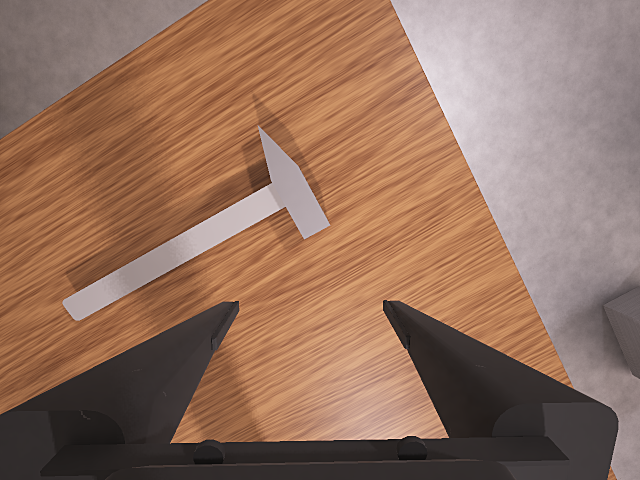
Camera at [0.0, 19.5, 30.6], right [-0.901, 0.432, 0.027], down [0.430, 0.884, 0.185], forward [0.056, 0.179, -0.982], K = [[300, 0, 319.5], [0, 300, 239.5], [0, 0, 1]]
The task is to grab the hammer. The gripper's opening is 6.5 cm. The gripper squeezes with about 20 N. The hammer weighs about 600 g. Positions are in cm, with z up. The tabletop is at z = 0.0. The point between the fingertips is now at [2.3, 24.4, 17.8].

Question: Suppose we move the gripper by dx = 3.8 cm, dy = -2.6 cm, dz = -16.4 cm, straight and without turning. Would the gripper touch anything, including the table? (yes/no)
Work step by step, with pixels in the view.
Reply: Path of the gripper's tip: [311, 305] to [265, 232]
Height above the table: 17.8 cm to 1.4 cm
After 15.6 cm, a finger hits the hammer at [301, 233].
Answer: yes

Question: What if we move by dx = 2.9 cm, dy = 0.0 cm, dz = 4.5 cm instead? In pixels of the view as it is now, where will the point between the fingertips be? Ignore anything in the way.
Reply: [227, 401]

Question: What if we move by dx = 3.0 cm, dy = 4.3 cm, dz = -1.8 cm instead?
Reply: [297, 381]
